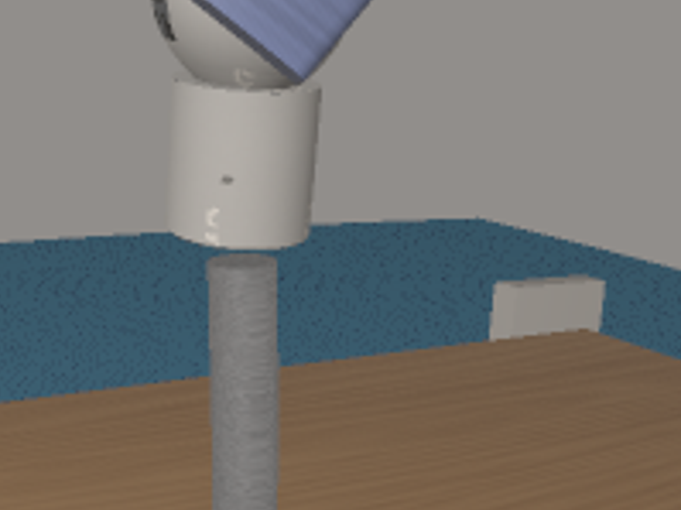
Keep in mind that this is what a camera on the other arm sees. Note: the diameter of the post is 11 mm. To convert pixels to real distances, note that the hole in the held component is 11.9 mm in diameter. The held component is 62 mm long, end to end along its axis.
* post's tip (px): (242, 260)
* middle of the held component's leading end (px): (236, 229)
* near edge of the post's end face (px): (242, 268)
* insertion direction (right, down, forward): [0.04, 0.94, 0.33]
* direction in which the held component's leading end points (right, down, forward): [-0.04, 0.91, 0.42]
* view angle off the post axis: 77.5°
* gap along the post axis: 12 mm
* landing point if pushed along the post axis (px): (238, 320)
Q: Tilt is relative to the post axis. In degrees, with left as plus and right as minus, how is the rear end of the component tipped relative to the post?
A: -5.0°
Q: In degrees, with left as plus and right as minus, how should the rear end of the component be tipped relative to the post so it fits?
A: +5.0°
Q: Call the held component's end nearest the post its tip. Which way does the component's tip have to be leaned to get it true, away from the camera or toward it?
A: Toward
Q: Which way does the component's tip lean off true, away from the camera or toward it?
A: Away
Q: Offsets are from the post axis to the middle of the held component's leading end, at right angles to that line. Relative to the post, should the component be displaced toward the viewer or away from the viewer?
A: Away from the viewer
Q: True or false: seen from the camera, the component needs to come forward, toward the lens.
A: False
